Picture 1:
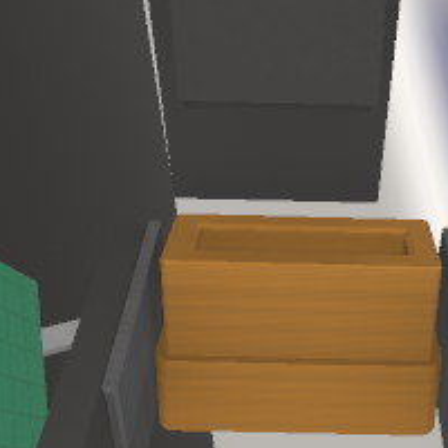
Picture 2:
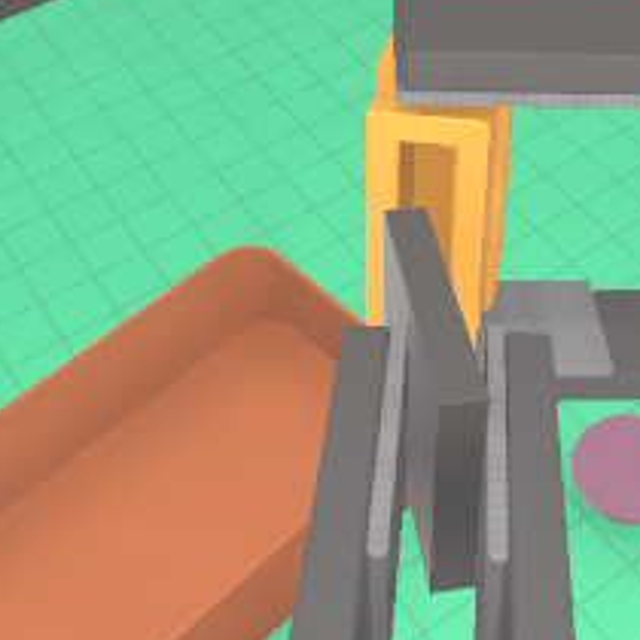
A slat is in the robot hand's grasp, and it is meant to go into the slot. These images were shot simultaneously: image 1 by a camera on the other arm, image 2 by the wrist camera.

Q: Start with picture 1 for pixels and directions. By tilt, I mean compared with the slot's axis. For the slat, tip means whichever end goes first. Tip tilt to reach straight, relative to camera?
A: 19° toward the camera.
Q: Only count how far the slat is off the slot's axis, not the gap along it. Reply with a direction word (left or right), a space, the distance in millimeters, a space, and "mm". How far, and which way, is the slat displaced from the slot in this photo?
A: left 3.9 mm
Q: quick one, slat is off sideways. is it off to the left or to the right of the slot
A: to the left
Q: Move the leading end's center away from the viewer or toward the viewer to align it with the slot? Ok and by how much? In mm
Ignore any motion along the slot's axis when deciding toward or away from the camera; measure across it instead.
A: toward, 1.6 mm
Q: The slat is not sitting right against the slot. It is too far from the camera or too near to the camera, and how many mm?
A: Too far from the camera, by 1.6 mm.
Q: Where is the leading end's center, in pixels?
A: (276, 189)
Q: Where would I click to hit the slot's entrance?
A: (302, 238)
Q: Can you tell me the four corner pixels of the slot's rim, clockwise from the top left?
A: (199, 224), (404, 229), (410, 253), (193, 247)
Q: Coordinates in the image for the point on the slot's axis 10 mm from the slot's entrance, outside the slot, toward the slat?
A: (303, 177)
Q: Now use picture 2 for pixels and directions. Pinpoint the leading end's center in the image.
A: (403, 301)
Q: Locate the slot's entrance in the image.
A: (423, 249)
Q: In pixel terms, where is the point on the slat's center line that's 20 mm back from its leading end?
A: (429, 399)
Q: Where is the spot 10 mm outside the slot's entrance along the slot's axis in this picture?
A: (411, 290)
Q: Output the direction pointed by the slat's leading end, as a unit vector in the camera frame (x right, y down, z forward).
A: [-0.22, -0.59, 0.78]
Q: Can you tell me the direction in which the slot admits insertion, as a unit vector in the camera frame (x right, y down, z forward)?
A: [0.10, -0.58, 0.81]
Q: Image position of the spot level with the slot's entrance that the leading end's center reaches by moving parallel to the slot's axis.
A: (412, 271)
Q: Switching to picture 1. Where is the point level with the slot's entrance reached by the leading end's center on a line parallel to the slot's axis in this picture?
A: (276, 233)
